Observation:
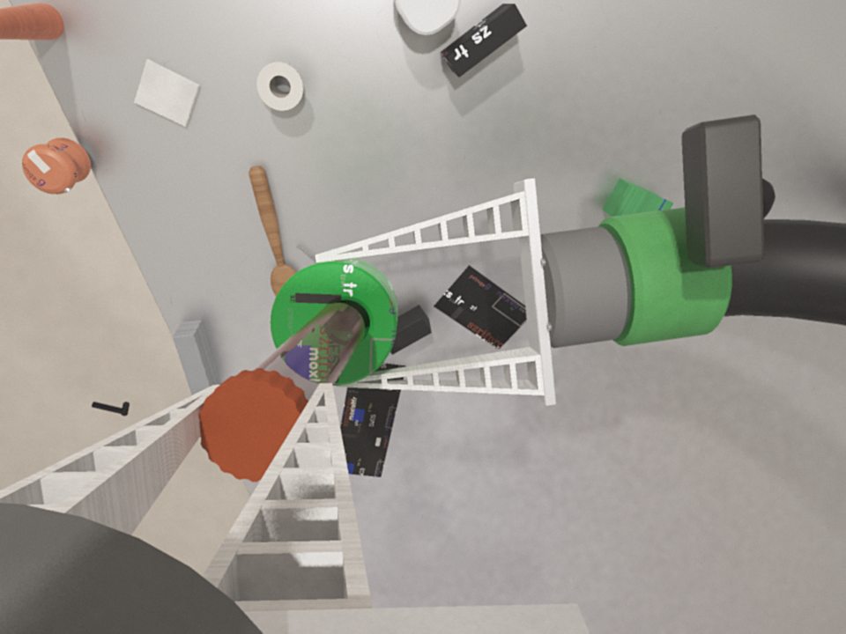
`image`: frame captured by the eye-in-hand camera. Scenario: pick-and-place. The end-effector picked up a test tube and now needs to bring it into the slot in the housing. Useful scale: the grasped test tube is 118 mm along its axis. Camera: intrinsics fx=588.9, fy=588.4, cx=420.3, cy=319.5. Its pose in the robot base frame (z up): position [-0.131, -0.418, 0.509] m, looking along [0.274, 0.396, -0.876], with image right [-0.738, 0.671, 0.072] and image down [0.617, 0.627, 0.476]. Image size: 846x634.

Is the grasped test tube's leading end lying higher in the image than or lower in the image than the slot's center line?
Higher
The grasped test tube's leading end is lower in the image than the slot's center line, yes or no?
No
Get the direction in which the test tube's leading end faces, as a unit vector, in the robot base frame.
[0.09, 0.29, -0.95]
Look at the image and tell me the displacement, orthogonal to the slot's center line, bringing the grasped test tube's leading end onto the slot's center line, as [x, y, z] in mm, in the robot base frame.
[1.7, 1.9, 0.9]
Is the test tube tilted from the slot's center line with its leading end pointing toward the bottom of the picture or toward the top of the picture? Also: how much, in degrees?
4 deg up
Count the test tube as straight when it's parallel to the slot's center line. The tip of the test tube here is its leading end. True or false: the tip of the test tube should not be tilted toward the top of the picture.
True
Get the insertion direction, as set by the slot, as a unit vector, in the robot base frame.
[0.20, 0.28, -0.94]
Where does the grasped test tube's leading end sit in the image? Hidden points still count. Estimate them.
(340, 327)
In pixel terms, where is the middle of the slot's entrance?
(346, 323)
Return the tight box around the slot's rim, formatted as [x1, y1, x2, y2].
[322, 300, 369, 346]
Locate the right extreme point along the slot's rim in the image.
(369, 323)
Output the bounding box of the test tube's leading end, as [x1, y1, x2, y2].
[317, 305, 362, 349]
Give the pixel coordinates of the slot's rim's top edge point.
(345, 300)
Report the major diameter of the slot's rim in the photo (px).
47
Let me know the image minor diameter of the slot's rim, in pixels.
46
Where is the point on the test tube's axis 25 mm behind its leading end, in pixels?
(328, 341)
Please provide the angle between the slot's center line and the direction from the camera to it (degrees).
11
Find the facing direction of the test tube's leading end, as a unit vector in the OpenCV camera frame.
[0.06, -0.22, 0.97]
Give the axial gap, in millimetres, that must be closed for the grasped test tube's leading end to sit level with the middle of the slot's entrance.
Can't tell exactly when looking along the axis: about 15 to 46 mm. A side view would settle it.
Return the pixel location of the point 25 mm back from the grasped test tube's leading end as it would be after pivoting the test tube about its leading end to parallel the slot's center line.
(333, 337)
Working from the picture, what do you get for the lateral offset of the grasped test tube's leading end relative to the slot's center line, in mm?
2.7
